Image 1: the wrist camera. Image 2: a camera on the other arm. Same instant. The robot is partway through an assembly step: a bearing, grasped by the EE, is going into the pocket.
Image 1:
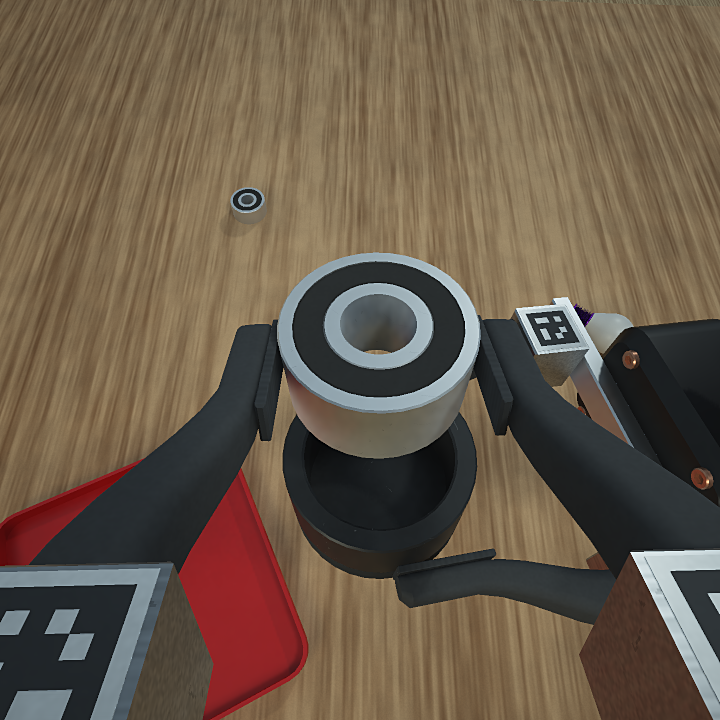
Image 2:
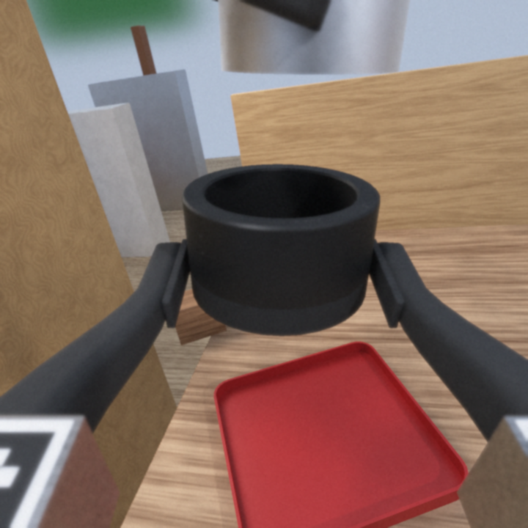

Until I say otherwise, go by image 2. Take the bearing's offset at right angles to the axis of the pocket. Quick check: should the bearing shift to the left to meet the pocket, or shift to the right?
It should shift to the left.

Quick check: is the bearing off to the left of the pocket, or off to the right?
It's off to the right.

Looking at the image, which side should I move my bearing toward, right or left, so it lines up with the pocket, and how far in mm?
Left, 5 mm
